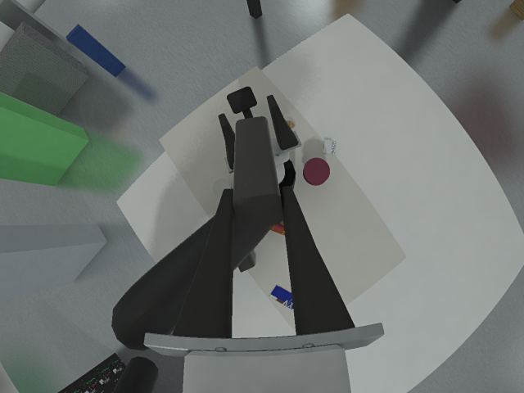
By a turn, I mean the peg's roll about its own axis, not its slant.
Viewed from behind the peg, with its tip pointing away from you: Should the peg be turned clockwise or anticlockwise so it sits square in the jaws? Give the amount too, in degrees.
Clockwise, 6°
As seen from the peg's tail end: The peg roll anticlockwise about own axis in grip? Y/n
Yes
